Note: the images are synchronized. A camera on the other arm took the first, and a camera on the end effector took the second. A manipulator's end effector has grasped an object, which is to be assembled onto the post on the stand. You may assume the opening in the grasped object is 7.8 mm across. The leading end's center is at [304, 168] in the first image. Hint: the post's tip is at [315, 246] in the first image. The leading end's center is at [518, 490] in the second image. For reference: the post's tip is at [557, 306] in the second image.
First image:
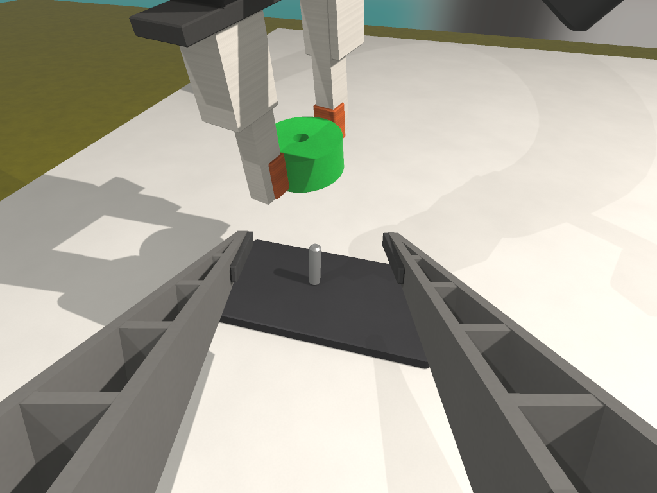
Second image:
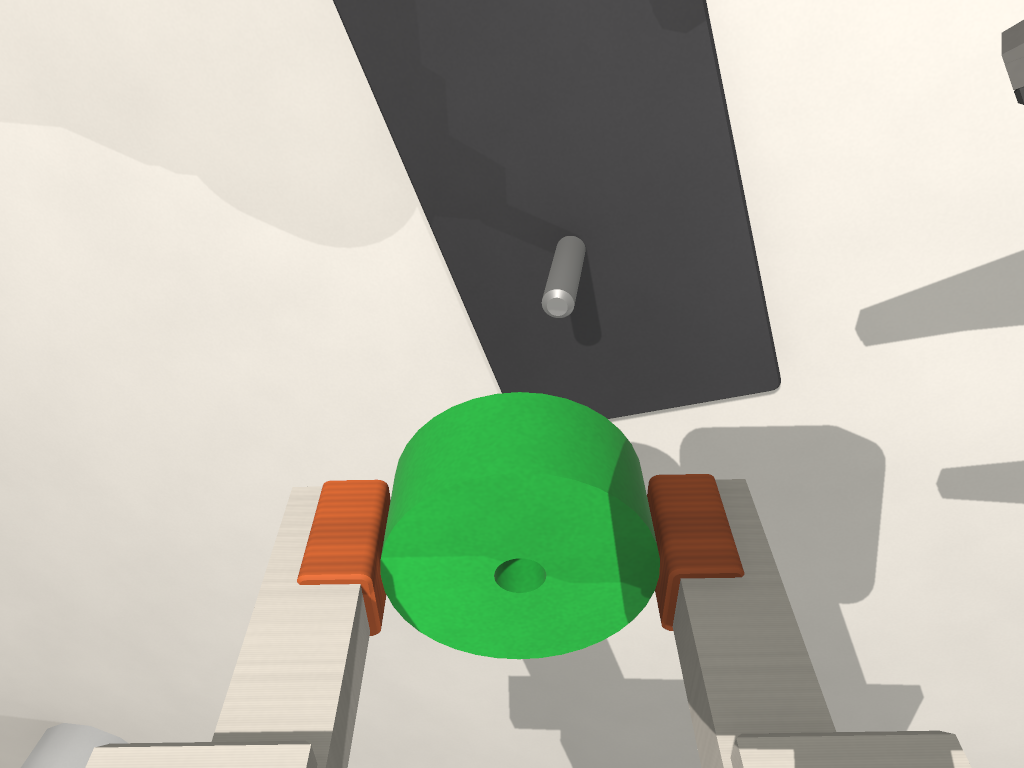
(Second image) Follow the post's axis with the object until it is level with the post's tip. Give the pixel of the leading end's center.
[553, 339]
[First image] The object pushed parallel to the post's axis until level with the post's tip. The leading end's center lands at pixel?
[304, 240]
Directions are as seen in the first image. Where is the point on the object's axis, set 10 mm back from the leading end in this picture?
[302, 151]
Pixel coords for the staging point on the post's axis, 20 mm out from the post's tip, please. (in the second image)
[544, 359]
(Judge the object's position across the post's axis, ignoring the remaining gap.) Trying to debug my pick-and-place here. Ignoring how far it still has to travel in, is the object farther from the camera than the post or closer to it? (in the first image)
Farther
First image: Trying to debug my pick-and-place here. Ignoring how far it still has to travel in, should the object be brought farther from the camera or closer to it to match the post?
Closer
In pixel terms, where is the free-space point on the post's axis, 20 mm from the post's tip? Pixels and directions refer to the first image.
[315, 217]
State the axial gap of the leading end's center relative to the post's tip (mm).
47.4 mm
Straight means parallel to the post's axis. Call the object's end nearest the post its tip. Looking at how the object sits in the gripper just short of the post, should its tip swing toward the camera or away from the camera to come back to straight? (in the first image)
Its tip should swing 8° toward the camera.
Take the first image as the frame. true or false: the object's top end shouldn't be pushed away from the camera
false
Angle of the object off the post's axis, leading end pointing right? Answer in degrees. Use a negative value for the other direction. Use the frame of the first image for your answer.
6
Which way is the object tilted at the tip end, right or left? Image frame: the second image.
Left
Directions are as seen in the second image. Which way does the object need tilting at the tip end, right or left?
Right
